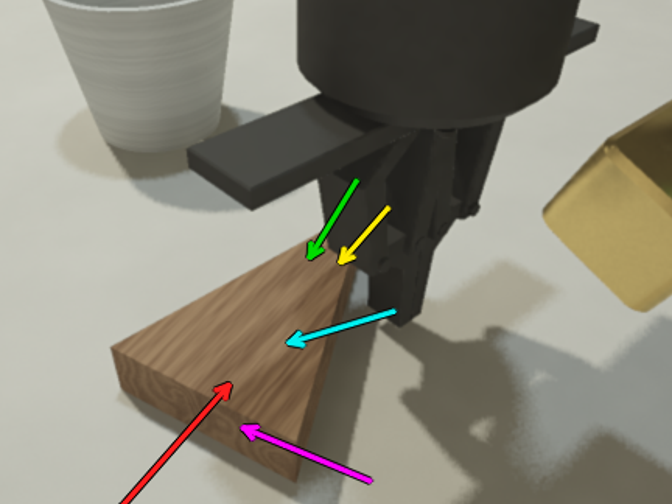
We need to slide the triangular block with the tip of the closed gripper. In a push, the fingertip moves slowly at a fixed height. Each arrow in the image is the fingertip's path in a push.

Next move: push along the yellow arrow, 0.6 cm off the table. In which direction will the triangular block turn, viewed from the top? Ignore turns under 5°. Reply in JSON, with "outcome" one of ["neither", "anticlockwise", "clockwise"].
{"outcome": "neither"}
